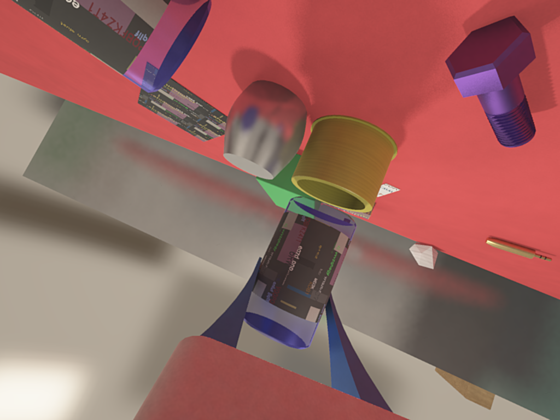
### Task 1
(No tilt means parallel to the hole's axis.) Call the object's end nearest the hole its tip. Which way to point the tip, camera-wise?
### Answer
Toward the camera.
